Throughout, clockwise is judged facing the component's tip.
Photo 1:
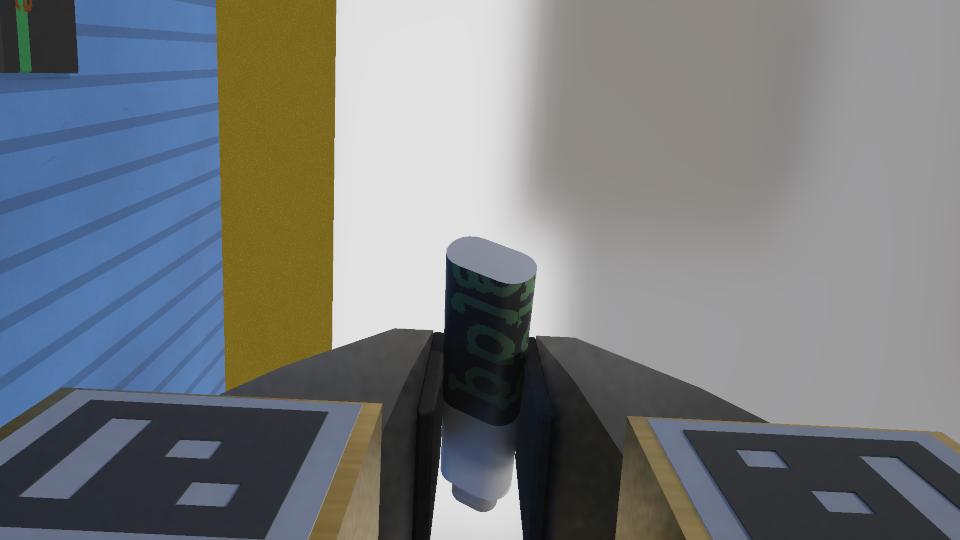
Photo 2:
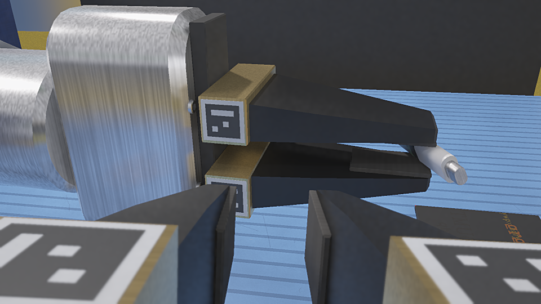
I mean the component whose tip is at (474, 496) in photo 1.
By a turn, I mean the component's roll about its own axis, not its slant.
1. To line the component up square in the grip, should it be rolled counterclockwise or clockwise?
clockwise
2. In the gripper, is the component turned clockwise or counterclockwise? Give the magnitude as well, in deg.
counterclockwise, 28°
